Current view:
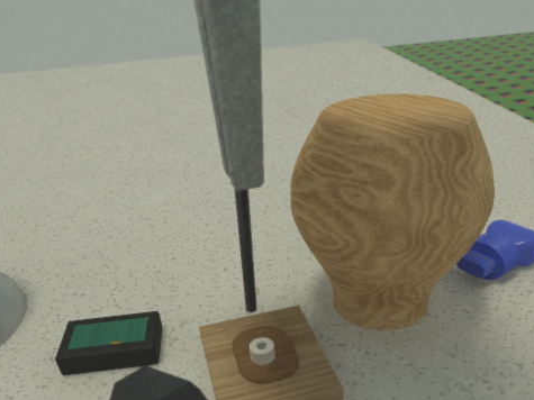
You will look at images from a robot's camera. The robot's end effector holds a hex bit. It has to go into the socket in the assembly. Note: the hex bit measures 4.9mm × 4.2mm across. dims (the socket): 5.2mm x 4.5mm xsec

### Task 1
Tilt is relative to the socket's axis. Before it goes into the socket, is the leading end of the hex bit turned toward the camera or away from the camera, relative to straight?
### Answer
away
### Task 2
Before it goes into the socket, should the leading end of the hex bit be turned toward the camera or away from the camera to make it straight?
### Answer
toward
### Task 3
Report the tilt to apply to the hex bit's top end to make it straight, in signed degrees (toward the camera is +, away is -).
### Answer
-9°
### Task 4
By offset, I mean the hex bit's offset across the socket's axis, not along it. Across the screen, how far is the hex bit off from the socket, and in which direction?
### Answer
3 mm to the left
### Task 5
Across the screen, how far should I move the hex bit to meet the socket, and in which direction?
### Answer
3 mm to the right
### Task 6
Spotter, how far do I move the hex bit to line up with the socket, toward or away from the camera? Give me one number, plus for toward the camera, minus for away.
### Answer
-9 mm
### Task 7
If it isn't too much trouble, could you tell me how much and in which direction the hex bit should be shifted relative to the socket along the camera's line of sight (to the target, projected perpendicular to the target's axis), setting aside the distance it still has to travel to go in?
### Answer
9 mm away from the camera
